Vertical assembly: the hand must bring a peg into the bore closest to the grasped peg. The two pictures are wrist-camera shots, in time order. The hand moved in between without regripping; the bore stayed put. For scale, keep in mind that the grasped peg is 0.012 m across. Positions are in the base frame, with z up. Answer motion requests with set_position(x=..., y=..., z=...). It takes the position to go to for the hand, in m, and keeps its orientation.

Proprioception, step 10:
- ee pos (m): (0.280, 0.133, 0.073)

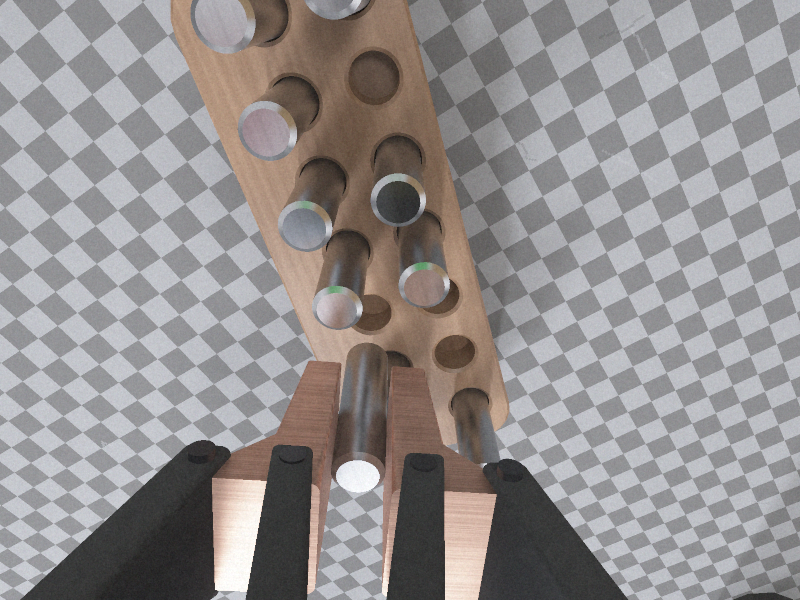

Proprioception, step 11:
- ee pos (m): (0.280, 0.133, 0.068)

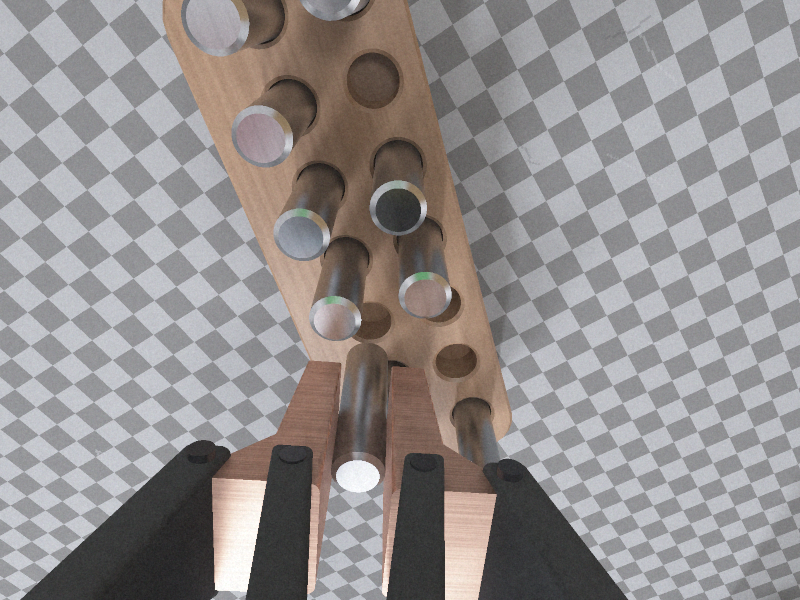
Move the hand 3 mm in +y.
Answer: set_position(x=0.280, y=0.136, z=0.068)
